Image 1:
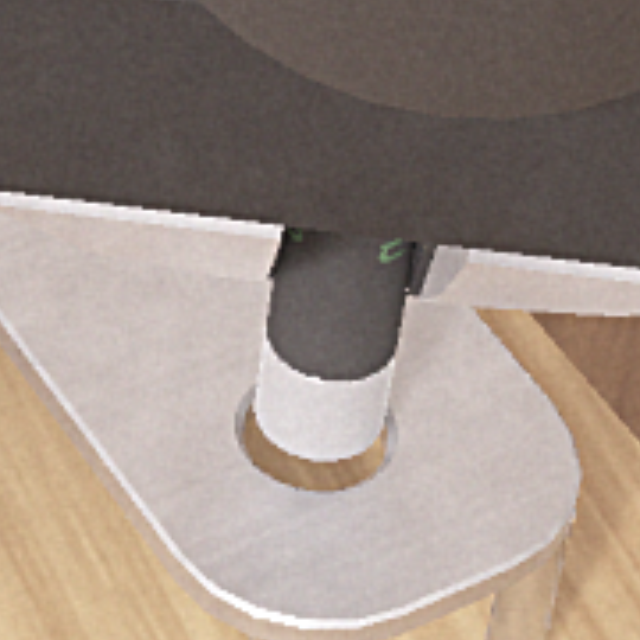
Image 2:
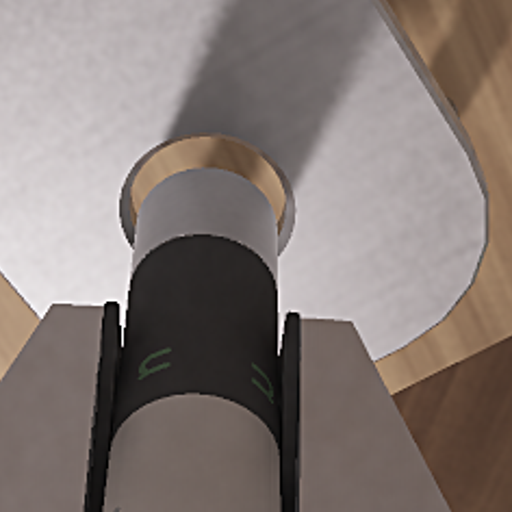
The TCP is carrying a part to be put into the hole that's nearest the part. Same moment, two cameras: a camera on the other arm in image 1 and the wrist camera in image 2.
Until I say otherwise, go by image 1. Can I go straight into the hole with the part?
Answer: Yes. It's lined up and straight, so slide it straight in.
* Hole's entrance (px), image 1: (316, 428)
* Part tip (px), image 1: (318, 414)
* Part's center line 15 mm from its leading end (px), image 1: (339, 286)
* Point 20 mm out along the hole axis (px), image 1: (343, 258)
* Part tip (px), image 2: (206, 227)
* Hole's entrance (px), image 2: (207, 212)
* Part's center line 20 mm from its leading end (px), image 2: (198, 385)
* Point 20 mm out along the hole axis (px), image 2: (199, 366)
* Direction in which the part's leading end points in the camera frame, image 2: [0.00, -0.63, 0.78]
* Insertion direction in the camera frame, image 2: [0.00, -0.63, 0.78]
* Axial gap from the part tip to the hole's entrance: 2 mm
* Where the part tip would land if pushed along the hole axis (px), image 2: (207, 214)
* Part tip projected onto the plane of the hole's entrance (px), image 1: (316, 430)
